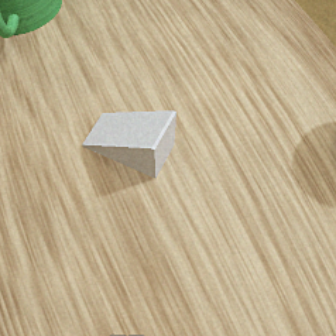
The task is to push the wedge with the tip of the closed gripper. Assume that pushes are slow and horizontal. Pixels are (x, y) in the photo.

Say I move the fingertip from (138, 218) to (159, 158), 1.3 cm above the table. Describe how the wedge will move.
It slides, and turns counterclockwise by about 20° (seen from above).
